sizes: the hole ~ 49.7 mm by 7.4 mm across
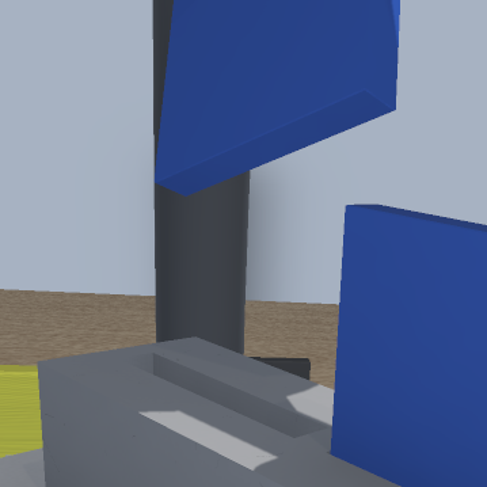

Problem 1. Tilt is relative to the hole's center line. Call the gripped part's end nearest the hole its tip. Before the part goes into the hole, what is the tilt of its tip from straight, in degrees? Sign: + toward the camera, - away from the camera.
+31°

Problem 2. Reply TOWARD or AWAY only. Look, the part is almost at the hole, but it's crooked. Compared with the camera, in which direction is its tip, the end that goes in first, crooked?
TOWARD

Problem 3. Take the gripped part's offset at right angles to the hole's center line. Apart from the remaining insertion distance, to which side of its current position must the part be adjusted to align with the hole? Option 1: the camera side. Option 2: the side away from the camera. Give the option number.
2

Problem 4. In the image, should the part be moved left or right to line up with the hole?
Left

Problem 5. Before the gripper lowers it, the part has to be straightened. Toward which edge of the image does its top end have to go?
Left

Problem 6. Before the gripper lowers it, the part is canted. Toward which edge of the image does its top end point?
Right

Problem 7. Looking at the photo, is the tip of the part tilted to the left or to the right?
To the left.
